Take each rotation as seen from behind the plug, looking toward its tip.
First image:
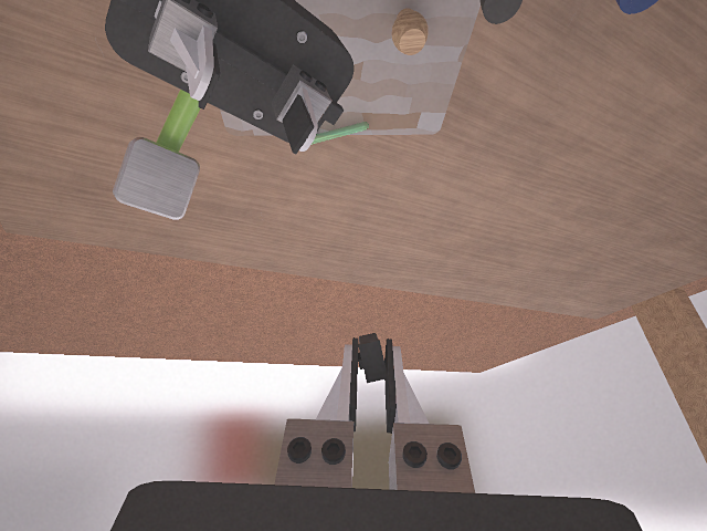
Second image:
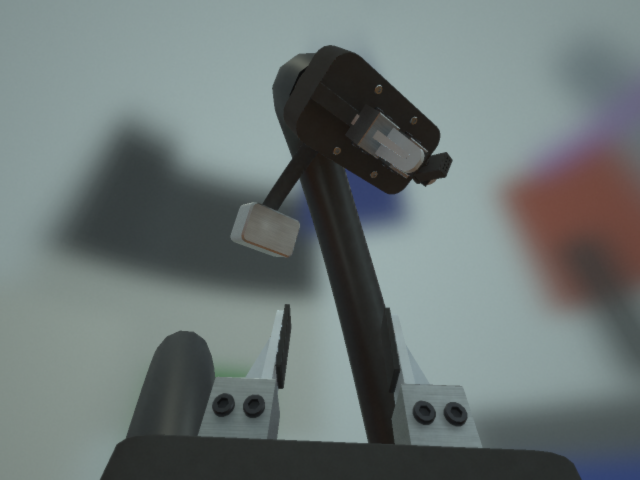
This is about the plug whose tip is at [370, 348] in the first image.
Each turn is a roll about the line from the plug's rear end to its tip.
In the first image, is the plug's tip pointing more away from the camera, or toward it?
away
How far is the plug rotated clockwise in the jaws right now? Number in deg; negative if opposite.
-14
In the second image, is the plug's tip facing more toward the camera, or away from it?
toward
